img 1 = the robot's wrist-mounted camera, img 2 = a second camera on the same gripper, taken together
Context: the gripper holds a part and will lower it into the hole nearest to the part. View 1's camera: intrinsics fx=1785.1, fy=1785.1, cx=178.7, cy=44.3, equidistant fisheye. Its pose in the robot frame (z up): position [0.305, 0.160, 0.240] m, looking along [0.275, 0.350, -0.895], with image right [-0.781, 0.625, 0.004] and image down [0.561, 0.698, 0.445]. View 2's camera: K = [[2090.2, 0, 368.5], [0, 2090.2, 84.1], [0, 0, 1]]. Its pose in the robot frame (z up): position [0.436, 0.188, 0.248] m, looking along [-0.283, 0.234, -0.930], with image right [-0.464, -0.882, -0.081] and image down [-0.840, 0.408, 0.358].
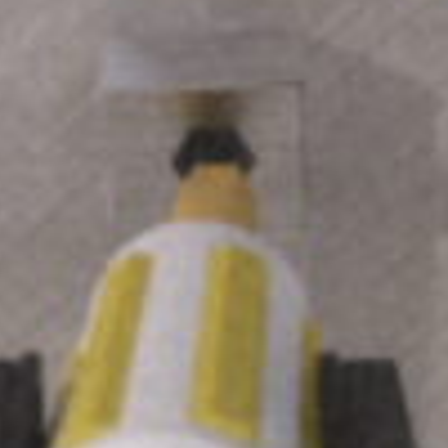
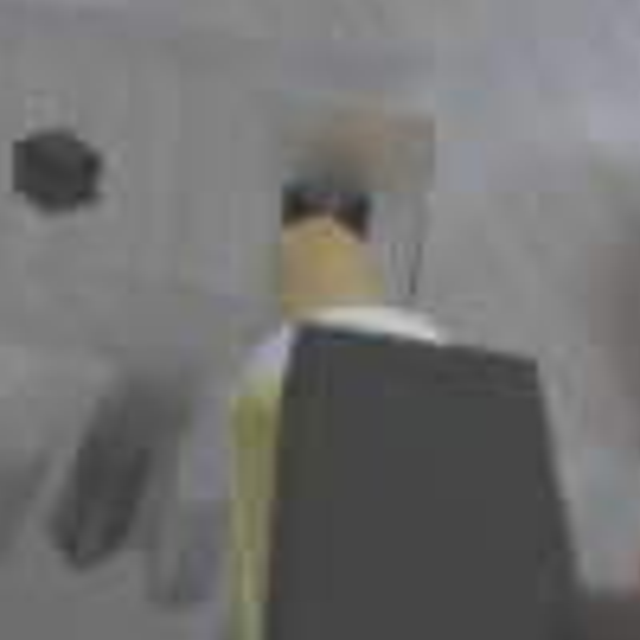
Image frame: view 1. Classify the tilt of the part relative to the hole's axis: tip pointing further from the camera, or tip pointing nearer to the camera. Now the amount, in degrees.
Further, 11°
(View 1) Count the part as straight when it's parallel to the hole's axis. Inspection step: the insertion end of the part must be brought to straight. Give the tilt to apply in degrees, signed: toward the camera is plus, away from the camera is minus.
11°
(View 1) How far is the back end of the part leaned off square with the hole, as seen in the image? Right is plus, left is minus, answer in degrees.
-4°
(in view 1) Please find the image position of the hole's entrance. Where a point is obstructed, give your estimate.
(213, 161)
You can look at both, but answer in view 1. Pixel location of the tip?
(216, 198)
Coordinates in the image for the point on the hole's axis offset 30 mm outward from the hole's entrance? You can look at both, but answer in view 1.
(219, 305)
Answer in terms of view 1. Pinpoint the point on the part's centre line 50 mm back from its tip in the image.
(189, 396)
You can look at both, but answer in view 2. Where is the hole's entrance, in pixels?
(324, 216)
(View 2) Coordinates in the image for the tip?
(316, 255)
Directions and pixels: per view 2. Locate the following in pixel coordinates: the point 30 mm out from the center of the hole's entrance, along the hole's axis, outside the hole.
(290, 359)
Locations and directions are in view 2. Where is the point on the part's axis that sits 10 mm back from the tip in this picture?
(326, 299)
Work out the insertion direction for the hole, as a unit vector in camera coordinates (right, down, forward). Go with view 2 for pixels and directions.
[0.08, -0.36, 0.93]
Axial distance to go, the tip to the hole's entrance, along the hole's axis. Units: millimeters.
9 mm
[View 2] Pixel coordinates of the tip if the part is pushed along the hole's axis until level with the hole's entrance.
(325, 218)
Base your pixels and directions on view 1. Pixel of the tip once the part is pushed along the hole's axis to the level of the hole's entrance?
(215, 160)
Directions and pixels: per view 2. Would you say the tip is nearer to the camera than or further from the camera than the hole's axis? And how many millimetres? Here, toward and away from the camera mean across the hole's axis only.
0 mm
